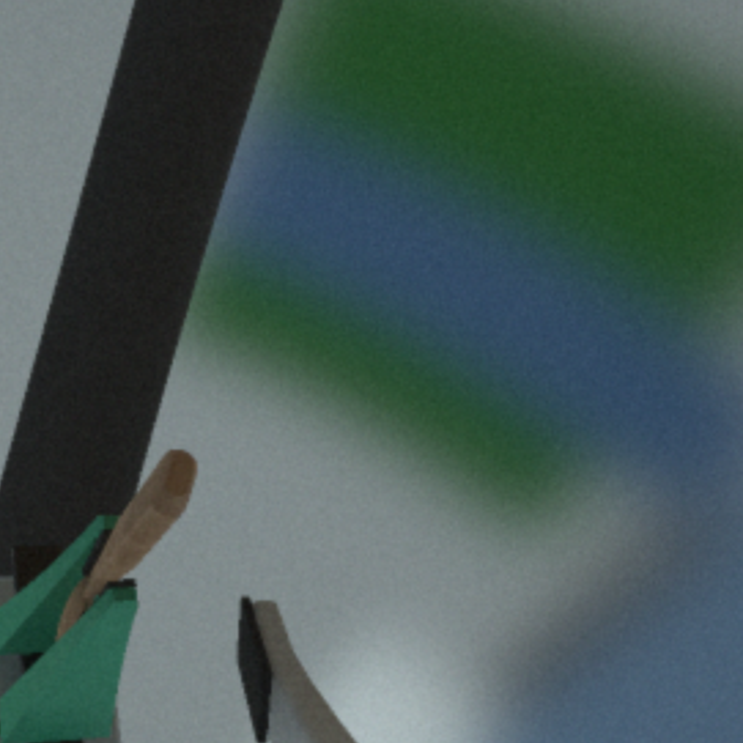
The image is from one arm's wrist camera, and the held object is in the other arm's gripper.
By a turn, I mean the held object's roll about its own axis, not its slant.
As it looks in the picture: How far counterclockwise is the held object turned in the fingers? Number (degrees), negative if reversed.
-23.8

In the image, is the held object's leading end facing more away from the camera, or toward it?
toward
